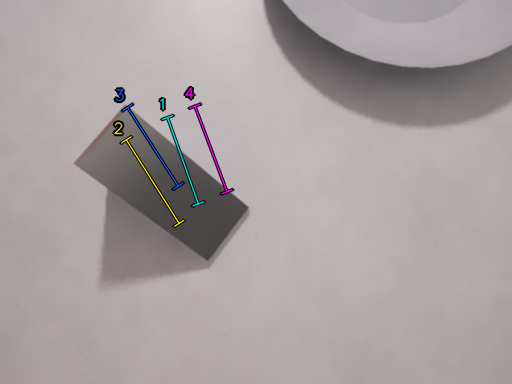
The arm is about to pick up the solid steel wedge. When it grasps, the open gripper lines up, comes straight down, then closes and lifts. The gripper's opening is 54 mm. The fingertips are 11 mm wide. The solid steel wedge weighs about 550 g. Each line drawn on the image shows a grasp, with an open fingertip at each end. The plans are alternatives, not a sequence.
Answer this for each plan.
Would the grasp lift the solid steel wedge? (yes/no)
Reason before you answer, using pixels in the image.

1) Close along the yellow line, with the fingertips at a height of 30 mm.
Open fingertips: (126, 139) and (179, 223)
Way in: a finger hits the solid steel wedge at (107, 131).
Answer: no

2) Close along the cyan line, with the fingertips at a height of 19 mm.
Open fingertips: (167, 117) and (198, 203)
Way in: clear.
The fingers overlap it by 13 mm from their tips.
They meet a corner or a slope.
That's too steep for friction to hold.
Answer: no
